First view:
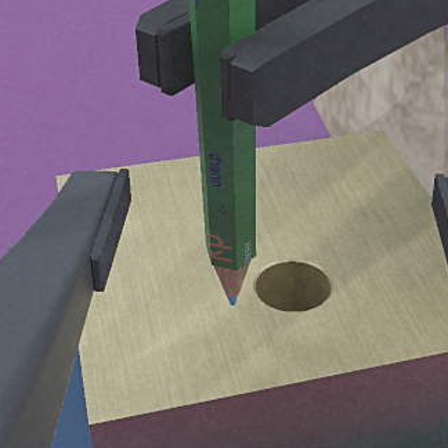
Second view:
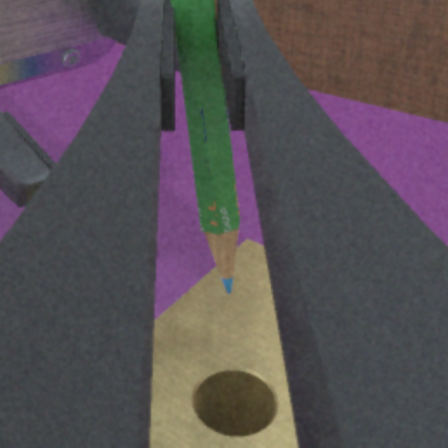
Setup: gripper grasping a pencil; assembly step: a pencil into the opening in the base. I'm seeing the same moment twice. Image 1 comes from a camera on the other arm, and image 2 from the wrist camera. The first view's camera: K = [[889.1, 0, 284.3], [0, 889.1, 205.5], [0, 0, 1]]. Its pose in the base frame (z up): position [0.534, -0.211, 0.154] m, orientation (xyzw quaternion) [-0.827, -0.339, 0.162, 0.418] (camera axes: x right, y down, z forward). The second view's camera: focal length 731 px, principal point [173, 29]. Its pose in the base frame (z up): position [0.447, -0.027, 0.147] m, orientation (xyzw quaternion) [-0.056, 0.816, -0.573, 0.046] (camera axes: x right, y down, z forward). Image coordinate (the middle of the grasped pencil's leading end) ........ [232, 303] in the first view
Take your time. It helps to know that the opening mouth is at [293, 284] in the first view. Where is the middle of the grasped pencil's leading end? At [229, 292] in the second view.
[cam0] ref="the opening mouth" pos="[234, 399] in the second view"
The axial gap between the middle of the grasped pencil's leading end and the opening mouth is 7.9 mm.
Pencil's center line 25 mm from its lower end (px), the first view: [229, 200]
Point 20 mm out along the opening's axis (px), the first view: [295, 194]
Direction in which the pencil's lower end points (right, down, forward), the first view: [-0.02, 0.67, 0.74]
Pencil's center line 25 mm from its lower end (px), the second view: [213, 166]
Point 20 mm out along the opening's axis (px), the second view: [237, 302]
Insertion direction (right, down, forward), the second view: [0.01, 0.94, 0.34]
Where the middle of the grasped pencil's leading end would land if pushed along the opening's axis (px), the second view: [228, 326]
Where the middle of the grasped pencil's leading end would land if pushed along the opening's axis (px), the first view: [233, 338]
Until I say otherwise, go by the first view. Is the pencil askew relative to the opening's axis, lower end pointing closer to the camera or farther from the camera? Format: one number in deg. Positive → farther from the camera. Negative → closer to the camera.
+11
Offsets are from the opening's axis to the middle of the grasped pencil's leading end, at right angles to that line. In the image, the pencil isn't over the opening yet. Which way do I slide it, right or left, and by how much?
Right, 10.4 mm
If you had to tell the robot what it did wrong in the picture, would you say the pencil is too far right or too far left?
I'd say it's too far left.
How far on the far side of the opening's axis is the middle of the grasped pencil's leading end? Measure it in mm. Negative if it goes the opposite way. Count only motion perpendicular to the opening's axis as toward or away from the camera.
-13.6
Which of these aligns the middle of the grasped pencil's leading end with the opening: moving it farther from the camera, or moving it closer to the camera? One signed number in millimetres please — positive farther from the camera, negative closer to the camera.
+13.6
